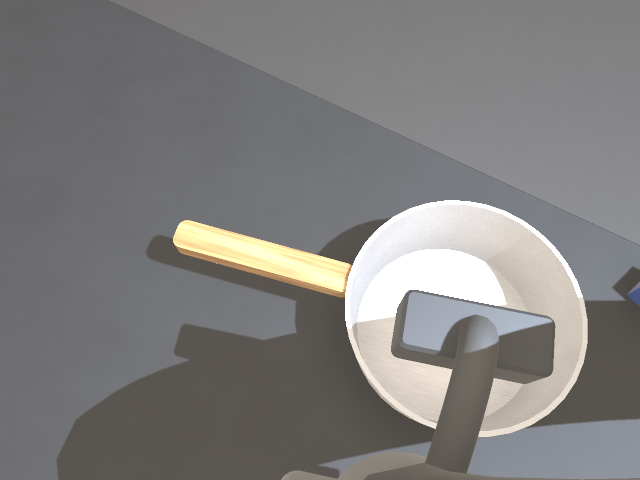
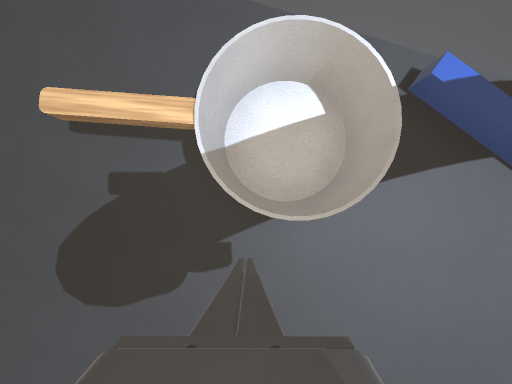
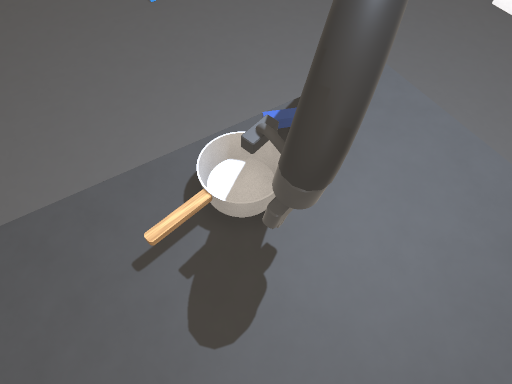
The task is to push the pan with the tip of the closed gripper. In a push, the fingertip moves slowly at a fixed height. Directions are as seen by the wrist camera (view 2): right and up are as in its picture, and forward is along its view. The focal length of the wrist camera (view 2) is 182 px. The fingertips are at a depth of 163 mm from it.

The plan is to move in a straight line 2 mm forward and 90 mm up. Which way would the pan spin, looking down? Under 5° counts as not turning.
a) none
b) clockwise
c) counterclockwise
b
